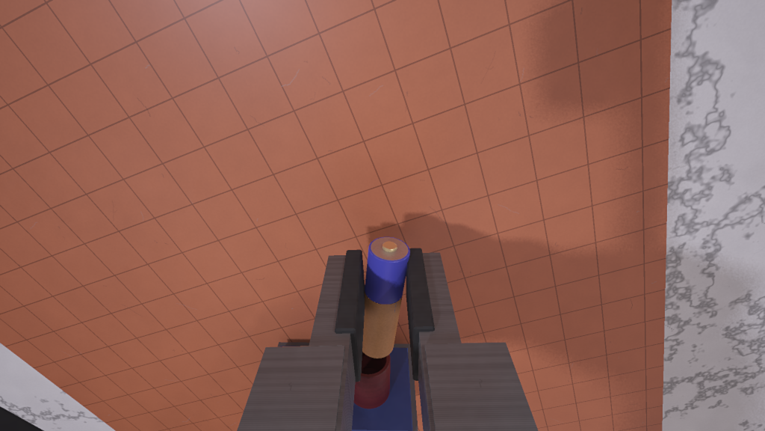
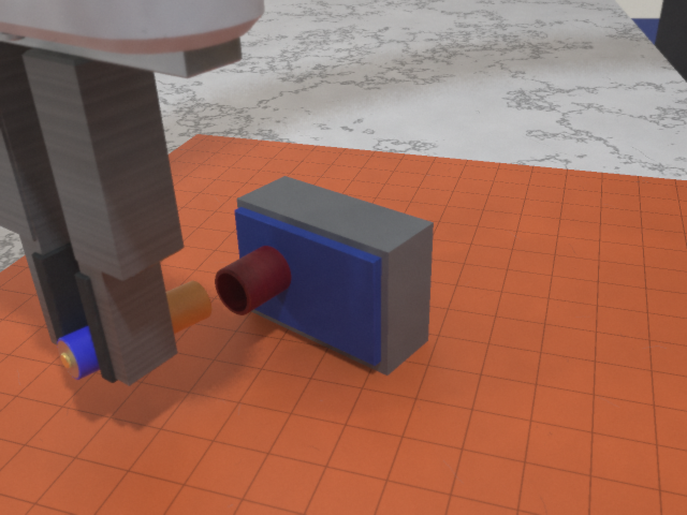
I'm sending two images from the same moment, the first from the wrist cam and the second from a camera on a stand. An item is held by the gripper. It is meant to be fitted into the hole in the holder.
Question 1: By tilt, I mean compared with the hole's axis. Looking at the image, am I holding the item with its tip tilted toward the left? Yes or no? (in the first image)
Yes

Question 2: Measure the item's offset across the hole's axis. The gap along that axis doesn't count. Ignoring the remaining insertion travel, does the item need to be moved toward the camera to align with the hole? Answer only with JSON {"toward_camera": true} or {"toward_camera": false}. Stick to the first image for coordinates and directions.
{"toward_camera": false}

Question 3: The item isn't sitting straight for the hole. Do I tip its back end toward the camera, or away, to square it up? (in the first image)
Away

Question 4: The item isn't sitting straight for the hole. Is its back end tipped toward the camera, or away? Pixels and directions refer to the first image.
Toward

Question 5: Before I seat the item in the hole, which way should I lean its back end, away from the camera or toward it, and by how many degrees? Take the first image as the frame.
Away from the camera, by 2 degrees.

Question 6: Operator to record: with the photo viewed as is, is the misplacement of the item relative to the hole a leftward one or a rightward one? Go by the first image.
Rightward

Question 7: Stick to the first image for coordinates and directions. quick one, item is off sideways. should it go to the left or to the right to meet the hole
to the left
